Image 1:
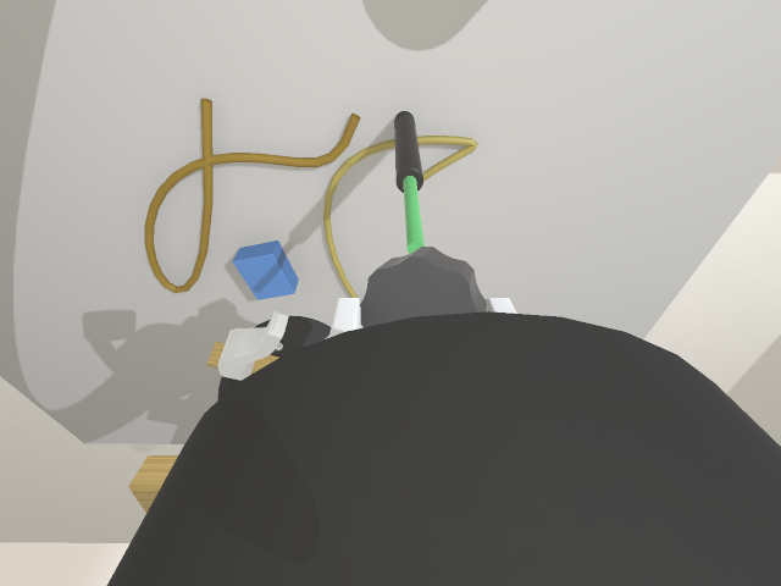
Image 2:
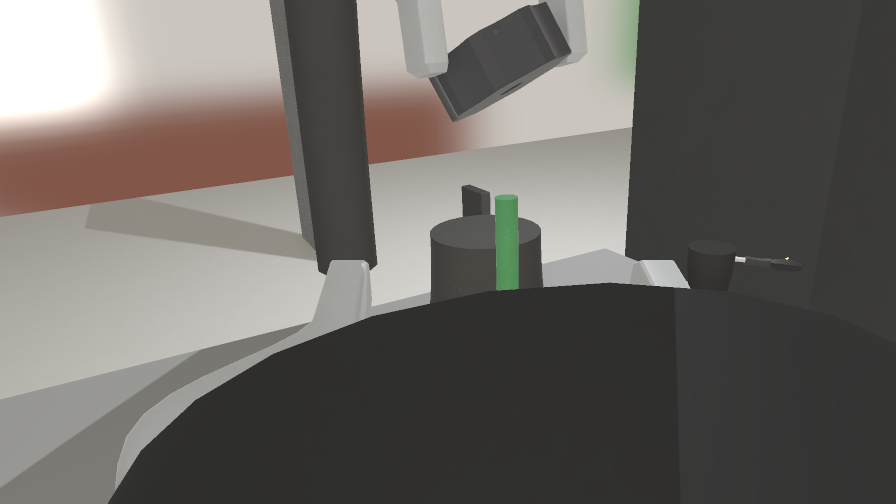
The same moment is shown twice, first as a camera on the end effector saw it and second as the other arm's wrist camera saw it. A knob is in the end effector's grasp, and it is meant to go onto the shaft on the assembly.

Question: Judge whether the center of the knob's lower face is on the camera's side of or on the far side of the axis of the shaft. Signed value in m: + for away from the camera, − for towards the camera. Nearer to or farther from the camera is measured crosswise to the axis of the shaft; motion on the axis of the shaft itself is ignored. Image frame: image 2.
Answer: 0.0012
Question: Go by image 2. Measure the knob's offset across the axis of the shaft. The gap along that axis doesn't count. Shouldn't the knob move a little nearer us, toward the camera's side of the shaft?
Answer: Yes
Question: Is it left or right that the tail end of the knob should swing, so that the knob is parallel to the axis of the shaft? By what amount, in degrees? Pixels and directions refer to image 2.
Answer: Right, 27 degrees
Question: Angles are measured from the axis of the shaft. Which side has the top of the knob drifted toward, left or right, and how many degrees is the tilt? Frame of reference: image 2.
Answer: Left, 27°
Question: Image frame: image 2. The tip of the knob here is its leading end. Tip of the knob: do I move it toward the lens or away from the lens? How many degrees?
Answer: Away from the lens, 9°
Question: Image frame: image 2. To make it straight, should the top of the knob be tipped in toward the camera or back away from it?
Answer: It should be tipped 9 degrees in toward the camera.
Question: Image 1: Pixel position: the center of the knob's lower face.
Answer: (427,302)
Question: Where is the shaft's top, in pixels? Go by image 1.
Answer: (415,248)
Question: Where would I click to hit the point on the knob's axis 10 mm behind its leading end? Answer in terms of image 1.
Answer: (420,314)
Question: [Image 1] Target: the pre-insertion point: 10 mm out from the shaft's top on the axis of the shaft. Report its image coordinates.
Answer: (417,265)
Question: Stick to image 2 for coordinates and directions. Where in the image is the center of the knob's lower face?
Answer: (511,88)
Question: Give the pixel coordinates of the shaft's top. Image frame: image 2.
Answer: (506,197)
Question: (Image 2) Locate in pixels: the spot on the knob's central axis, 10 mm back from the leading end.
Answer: (492,54)
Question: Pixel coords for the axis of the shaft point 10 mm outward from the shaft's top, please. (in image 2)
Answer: (505,161)
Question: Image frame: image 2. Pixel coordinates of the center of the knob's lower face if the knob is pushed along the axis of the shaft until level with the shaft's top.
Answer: (512,195)
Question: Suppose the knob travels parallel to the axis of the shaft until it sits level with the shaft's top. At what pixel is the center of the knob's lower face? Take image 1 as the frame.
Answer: (421,248)
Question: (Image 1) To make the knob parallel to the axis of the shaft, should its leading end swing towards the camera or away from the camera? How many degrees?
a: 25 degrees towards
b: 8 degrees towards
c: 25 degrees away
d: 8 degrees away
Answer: a
